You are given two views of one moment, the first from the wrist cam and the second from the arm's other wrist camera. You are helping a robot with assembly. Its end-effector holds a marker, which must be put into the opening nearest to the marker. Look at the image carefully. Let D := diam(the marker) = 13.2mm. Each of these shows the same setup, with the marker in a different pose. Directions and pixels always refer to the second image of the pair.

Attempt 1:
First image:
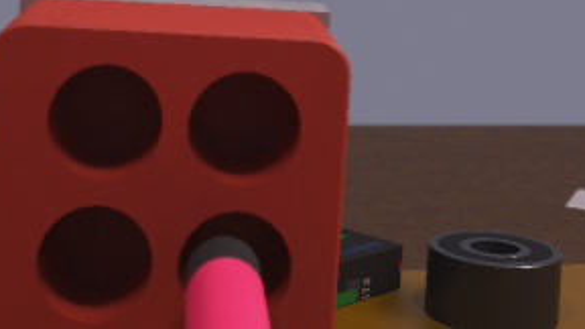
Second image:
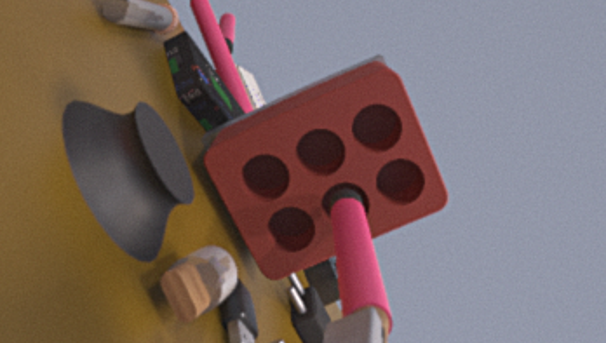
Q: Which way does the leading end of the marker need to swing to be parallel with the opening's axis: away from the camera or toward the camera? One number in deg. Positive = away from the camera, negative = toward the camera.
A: 0

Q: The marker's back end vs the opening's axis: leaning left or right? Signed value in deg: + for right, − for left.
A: 0
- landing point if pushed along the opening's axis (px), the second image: [344, 200]

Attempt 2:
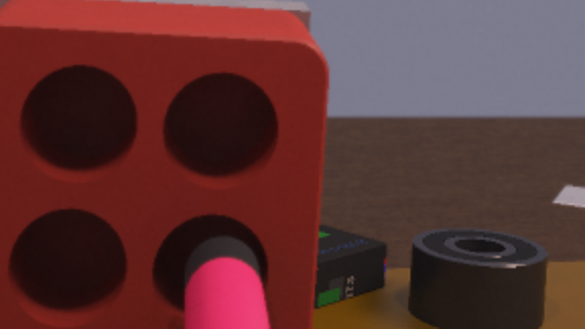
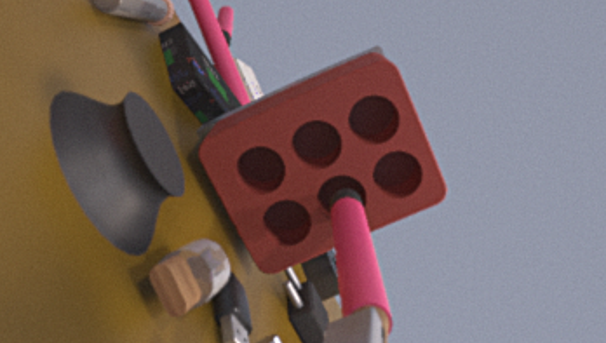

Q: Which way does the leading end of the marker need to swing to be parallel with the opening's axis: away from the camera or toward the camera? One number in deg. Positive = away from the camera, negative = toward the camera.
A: 0

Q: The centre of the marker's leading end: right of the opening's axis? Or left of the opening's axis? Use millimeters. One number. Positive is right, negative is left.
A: 1.1

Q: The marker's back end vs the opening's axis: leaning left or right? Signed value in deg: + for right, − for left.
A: 0
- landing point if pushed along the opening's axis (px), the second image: [345, 202]

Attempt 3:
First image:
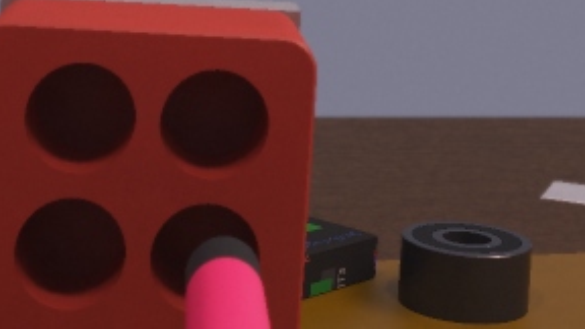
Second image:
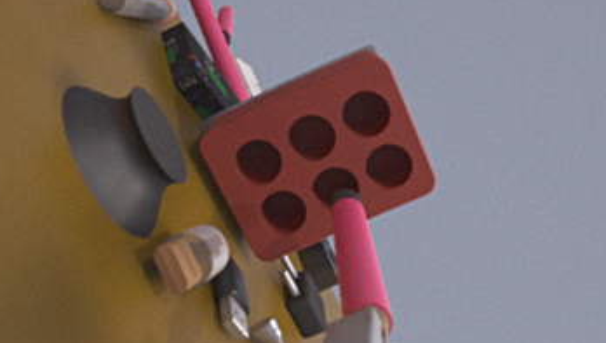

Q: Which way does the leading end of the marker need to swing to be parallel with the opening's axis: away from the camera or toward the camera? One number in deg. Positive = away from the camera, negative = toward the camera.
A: 0

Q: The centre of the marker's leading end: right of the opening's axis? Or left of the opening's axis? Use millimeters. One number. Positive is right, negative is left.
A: 3.2

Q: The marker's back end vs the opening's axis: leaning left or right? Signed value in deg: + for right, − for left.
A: 0
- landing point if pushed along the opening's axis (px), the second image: [343, 192]

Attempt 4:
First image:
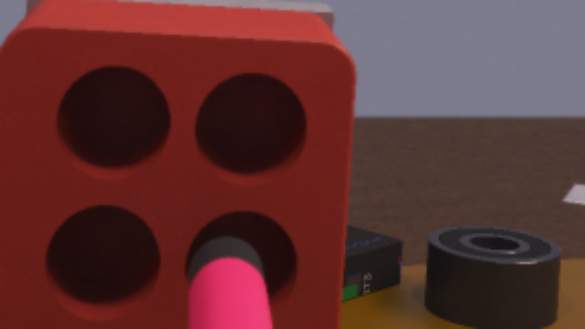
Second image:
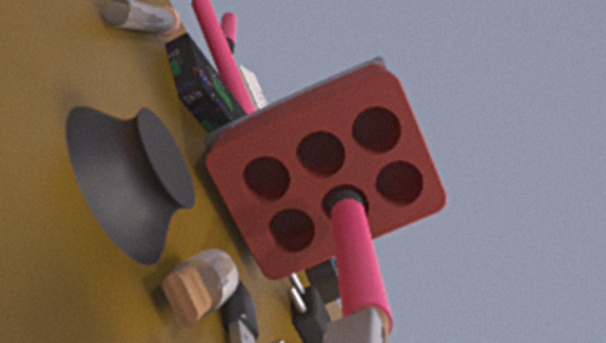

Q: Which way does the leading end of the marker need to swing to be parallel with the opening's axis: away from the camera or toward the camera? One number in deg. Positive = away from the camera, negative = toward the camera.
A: 0

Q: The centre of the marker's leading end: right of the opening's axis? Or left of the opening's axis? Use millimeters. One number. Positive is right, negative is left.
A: 0.6

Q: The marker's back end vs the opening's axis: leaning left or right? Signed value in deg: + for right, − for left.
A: 0
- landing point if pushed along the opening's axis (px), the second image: [345, 199]

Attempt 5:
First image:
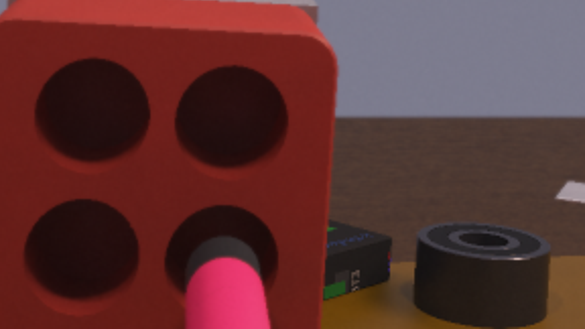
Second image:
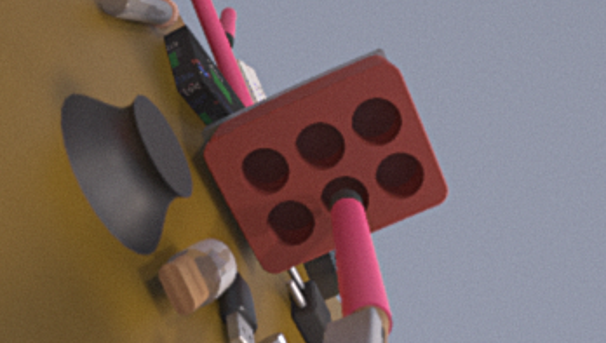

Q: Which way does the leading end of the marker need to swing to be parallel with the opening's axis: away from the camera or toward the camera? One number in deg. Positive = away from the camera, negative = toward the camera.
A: 0

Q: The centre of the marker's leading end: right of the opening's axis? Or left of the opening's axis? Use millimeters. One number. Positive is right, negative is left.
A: 0.0

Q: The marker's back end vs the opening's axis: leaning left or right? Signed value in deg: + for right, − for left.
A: 0
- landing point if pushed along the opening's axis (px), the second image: [344, 199]

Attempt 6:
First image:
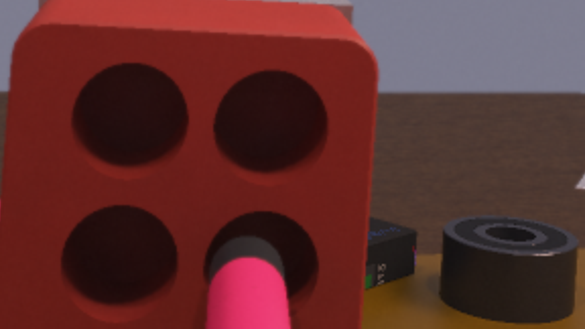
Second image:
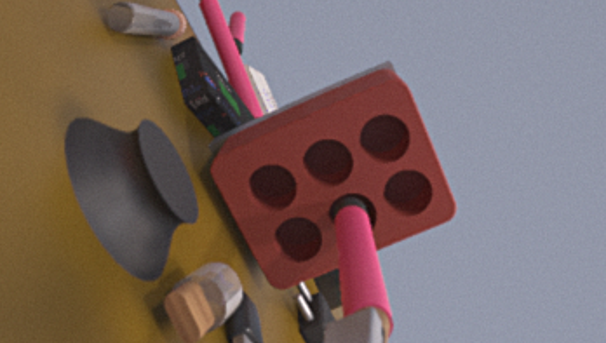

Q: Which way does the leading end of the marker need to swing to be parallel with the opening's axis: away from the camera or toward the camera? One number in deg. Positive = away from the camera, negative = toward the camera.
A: -2

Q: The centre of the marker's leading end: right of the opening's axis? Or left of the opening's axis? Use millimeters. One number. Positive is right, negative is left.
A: -0.7

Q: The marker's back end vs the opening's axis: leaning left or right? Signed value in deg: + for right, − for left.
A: 0
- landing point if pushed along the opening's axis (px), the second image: [350, 210]
